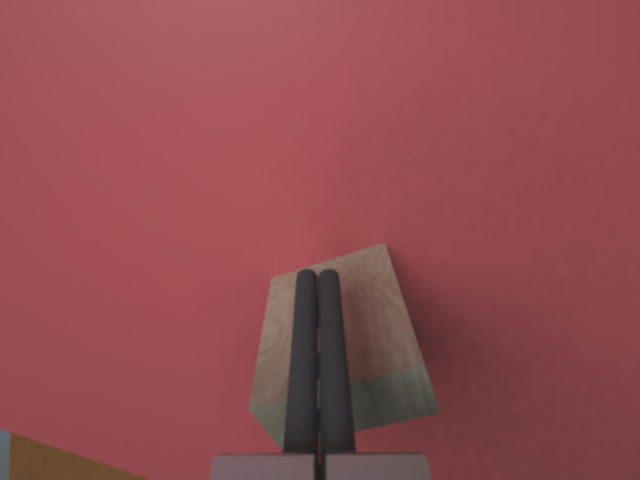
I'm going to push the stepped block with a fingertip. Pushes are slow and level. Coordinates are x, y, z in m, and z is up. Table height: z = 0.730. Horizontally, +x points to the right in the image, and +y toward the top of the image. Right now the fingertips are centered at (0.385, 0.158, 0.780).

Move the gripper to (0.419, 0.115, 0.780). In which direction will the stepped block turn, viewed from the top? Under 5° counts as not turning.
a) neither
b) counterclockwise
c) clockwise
c

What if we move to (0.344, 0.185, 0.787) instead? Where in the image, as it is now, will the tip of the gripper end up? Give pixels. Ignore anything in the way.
(168, 224)
